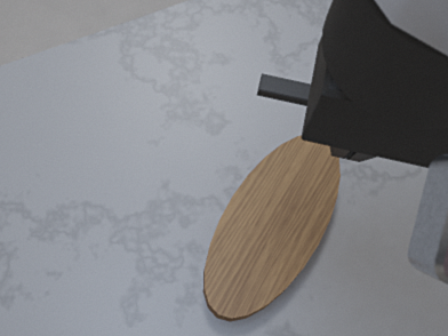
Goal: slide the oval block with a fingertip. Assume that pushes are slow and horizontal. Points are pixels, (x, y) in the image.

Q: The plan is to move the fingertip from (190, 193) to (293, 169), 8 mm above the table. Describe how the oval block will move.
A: It slides, and turns clockwise by about 20° (seen from above).

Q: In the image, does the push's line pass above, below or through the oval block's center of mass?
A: Above it

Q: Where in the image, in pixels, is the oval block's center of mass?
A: (273, 223)
